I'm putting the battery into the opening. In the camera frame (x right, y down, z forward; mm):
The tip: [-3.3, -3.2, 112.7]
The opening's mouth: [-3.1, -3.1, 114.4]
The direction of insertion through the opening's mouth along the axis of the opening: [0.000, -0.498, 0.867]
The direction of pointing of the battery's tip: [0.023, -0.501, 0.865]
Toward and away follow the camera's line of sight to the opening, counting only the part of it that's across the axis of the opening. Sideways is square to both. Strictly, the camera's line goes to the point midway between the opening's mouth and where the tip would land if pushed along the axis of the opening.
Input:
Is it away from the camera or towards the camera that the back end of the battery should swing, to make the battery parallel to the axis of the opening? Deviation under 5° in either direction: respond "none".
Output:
none
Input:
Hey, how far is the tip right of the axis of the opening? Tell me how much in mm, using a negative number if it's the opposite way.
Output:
-0.3
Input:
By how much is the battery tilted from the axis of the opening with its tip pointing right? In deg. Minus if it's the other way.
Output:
1
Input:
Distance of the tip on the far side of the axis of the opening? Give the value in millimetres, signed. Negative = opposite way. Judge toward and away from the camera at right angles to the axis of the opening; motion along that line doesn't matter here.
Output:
-0.9
